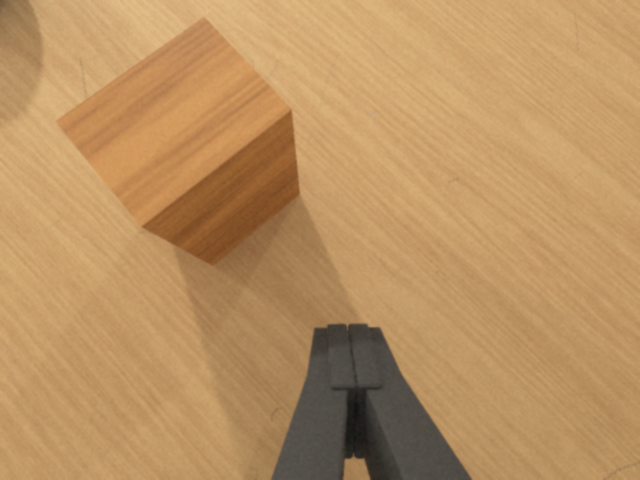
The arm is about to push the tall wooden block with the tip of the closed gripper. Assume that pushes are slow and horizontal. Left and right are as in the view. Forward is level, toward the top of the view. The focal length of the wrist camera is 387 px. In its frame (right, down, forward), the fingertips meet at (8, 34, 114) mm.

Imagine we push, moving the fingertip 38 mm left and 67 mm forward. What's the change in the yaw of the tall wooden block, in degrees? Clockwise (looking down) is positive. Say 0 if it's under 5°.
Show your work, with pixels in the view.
The push goes from (346, 356) to (229, 144).
In the view, it goes mostly up.
The center of mass is at (209, 167). Projected to the push's height, it's at (214, 175).
The push's line passes right of the center of mass.
Pushing up, right of the center of mass, turns it counterclockwise.
Answer: -33

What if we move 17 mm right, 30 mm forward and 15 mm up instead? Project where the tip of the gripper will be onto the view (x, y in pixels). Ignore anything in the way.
(412, 249)

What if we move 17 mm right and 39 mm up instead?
(450, 374)
